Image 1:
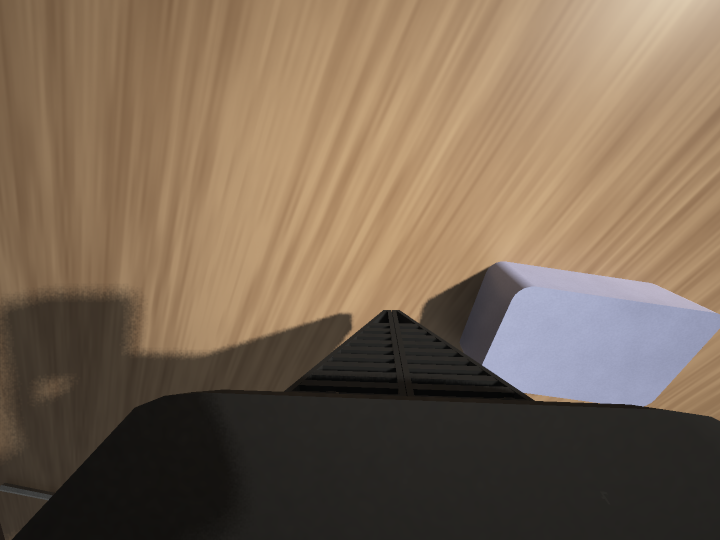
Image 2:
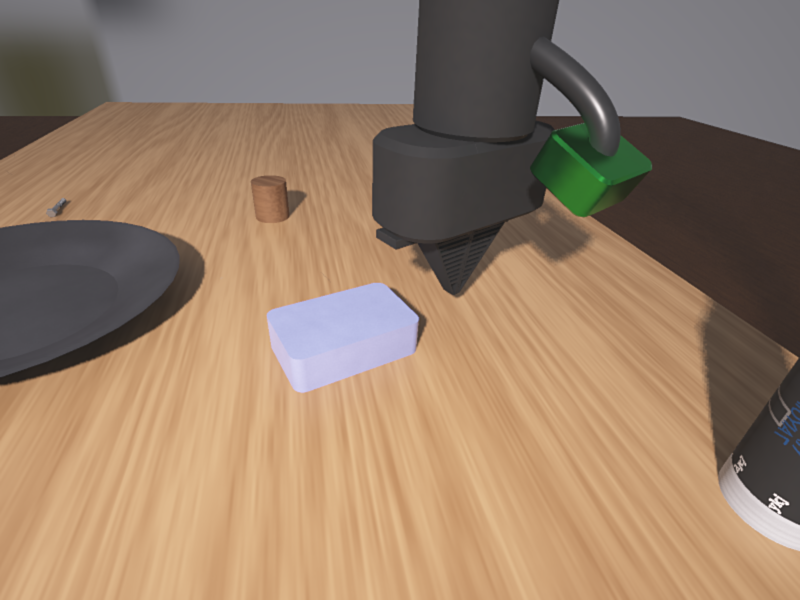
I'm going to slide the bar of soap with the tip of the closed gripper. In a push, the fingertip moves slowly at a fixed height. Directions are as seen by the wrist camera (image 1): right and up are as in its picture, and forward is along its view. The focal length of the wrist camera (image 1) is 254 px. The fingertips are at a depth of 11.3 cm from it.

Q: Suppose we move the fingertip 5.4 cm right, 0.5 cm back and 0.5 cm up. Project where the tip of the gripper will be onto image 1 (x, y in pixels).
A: (519, 310)

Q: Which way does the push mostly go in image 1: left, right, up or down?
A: right

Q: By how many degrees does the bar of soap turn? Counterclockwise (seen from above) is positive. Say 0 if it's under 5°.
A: -7
